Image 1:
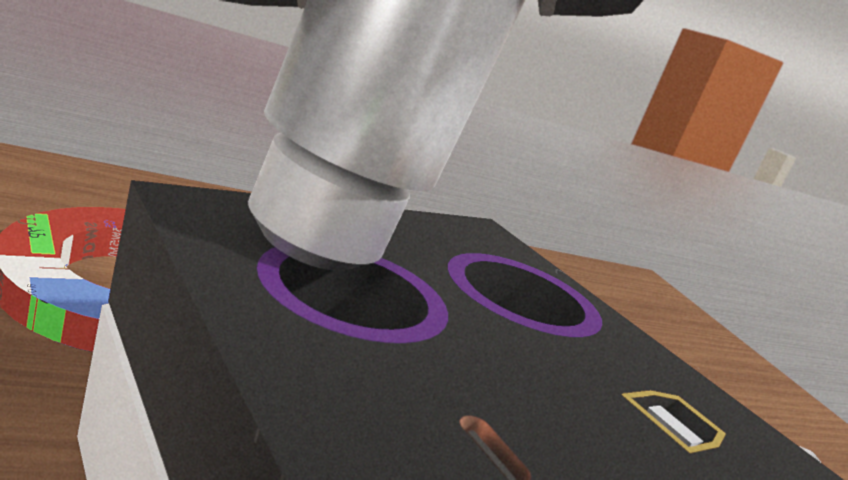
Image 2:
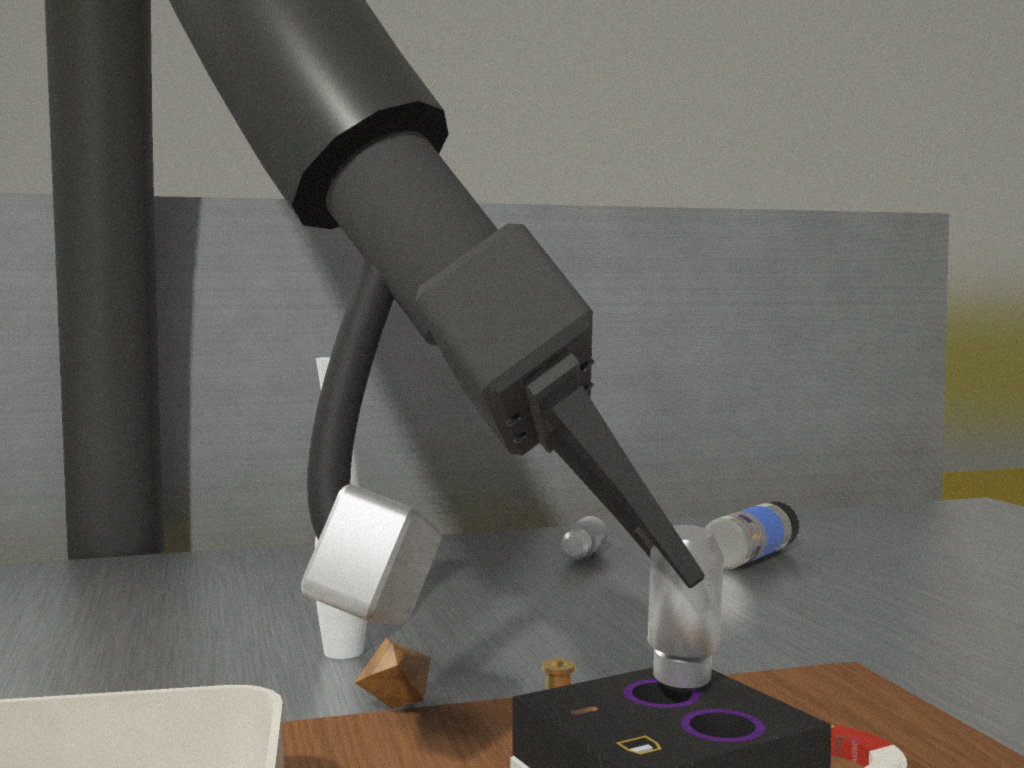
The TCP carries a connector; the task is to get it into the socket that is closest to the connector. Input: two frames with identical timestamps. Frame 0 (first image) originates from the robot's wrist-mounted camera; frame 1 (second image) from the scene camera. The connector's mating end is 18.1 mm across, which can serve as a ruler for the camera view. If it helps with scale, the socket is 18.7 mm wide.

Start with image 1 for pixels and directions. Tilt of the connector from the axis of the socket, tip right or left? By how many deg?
7° left
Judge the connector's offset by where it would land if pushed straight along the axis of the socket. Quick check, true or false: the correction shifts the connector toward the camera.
True
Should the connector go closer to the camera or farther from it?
Closer
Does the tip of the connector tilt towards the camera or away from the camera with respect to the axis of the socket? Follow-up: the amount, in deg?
1° towards
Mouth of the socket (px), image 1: (355, 287)
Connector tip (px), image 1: (309, 244)
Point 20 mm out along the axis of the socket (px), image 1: (406, 132)
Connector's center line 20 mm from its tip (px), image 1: (371, 101)
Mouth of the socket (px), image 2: (662, 693)
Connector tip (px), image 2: (681, 682)
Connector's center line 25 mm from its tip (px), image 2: (684, 608)
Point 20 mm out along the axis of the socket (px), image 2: (662, 630)
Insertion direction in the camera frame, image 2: [0.01, 1.00, 0.08]
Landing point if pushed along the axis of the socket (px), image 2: (681, 685)
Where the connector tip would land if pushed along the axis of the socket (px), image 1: (307, 250)
